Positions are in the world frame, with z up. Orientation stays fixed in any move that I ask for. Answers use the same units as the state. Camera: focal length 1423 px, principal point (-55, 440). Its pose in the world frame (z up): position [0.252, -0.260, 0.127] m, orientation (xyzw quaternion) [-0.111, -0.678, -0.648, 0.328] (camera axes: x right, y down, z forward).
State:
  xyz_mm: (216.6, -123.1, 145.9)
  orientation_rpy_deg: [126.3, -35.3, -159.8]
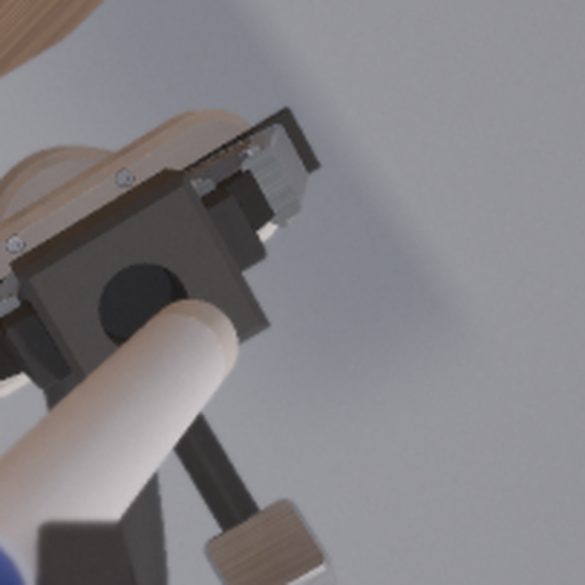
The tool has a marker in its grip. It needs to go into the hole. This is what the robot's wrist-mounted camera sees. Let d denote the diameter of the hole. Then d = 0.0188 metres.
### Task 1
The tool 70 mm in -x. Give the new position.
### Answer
(146.6, -123.1, 145.9)
